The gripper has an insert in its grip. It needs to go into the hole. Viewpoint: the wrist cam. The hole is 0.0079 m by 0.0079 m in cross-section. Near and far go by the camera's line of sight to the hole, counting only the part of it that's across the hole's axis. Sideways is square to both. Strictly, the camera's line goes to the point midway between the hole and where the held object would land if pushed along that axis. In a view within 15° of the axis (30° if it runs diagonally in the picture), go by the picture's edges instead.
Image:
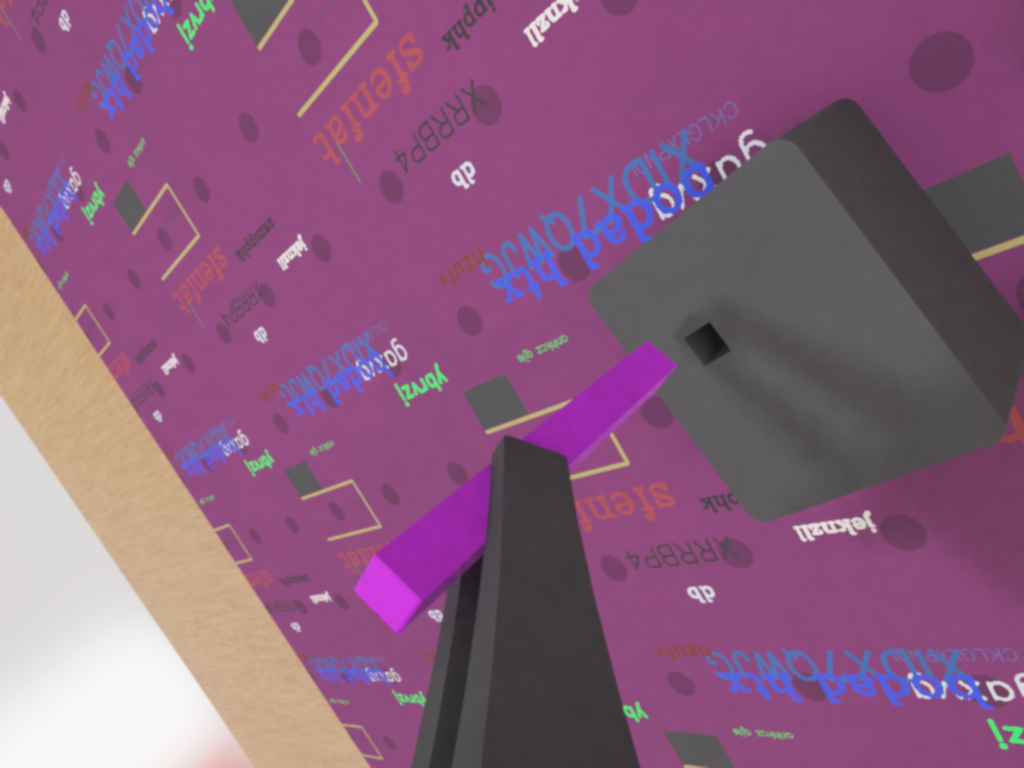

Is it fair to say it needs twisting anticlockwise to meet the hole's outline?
No
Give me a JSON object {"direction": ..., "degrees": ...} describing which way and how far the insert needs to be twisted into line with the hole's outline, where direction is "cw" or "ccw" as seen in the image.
{"direction": "cw", "degrees": 17}
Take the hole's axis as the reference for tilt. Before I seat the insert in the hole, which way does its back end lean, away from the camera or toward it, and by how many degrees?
Toward the camera, by 9 degrees.
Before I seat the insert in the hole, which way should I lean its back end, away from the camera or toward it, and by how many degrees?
Away from the camera, by 9 degrees.
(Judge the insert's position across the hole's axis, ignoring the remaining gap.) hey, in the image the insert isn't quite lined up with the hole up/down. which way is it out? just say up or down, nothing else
up
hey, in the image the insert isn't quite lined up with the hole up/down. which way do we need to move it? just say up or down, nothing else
down
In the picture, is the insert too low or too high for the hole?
It's too high in the picture.
